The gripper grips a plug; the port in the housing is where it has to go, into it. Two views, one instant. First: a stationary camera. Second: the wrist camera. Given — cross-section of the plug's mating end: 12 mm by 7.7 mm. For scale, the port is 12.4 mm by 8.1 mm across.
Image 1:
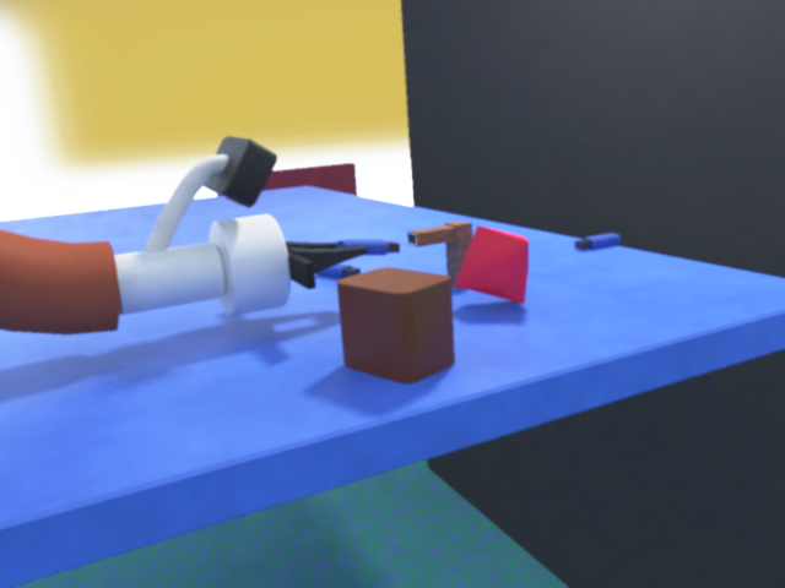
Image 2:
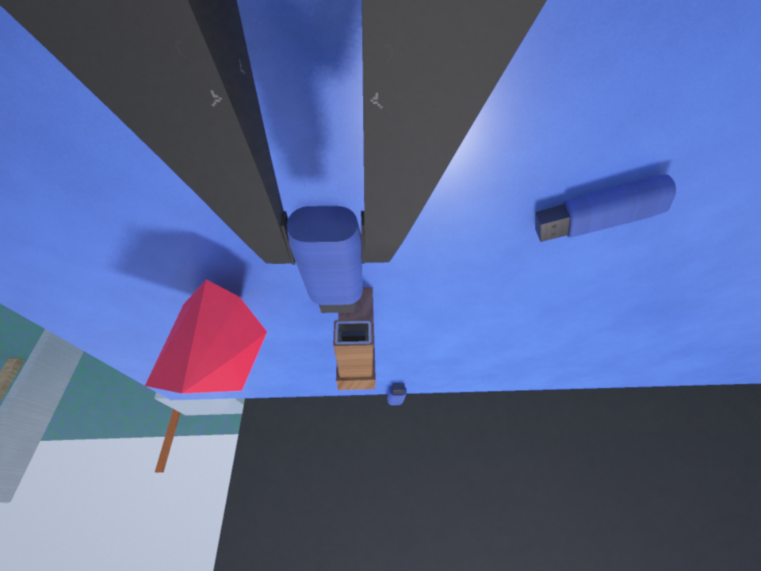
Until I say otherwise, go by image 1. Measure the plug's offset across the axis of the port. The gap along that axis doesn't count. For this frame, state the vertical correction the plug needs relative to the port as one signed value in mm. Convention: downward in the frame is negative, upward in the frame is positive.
+4 mm

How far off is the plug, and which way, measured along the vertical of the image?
4 mm toward the bottom

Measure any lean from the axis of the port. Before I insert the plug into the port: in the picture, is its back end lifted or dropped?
Lifted

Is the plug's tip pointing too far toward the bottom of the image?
Yes

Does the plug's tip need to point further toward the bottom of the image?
No

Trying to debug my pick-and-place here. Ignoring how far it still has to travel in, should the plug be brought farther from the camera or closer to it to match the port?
Farther

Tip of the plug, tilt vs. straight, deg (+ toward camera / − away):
-2°
